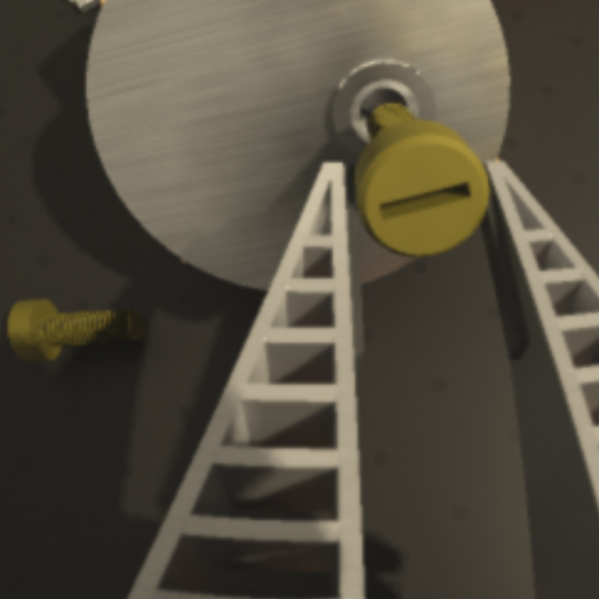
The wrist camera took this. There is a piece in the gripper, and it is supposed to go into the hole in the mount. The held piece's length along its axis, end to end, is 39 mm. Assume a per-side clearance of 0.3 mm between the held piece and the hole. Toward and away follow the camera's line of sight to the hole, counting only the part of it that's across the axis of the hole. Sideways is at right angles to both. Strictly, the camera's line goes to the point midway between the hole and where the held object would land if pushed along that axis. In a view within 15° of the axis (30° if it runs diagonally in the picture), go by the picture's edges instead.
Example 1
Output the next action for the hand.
It's lined up and straight, so slide it straight in.
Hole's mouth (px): (385, 113)
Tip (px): (391, 126)
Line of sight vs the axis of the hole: 15.8°
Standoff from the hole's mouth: 9.9 mm
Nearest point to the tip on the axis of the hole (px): (390, 125)
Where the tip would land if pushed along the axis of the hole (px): (385, 113)
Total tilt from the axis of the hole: 0.5°
